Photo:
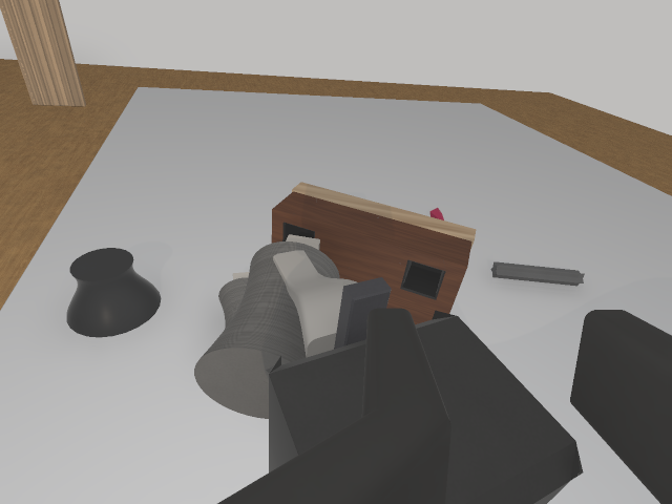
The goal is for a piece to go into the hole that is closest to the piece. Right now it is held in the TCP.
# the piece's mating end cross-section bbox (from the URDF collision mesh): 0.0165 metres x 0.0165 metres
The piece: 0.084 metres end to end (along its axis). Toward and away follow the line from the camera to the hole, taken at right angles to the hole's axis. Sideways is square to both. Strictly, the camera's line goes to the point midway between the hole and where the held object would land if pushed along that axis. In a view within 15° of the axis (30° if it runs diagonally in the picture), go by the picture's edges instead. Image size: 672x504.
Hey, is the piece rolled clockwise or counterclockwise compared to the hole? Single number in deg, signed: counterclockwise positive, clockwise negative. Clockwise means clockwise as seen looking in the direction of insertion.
0.0

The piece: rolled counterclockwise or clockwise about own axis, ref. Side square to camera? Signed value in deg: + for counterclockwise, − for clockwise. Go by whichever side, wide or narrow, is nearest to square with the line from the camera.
12.6

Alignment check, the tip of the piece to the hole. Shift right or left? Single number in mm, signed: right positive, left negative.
-5

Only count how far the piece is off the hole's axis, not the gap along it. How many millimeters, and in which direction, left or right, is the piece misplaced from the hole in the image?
5 mm, right

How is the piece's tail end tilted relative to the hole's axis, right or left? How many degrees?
Right, 12.5°

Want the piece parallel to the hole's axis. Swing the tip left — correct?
No

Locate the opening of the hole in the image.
[298, 241]

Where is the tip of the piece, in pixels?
[303, 249]

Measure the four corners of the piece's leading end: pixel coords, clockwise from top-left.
[289, 234], [319, 239], [317, 263], [288, 258]

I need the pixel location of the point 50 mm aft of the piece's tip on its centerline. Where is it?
[280, 316]

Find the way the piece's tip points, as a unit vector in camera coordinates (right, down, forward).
[0.13, -0.57, 0.81]

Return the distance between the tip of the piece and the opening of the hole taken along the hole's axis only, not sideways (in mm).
4 mm

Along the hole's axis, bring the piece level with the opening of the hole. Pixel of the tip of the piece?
[306, 245]

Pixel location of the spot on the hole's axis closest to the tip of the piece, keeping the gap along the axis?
[295, 244]

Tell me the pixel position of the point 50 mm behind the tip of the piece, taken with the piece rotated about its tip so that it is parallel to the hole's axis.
[253, 307]
